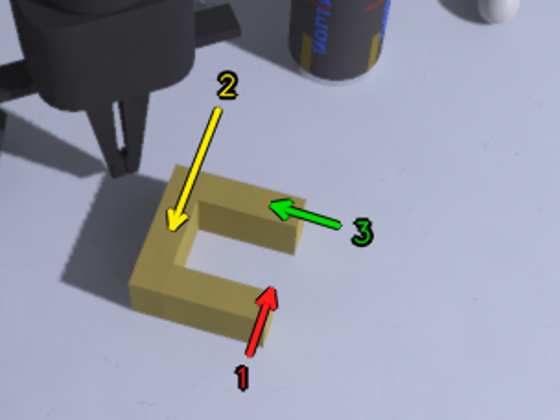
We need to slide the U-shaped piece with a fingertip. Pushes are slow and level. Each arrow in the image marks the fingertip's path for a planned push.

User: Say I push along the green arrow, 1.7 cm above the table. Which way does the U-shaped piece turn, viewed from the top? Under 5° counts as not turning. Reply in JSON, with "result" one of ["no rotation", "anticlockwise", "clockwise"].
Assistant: {"result": "anticlockwise"}
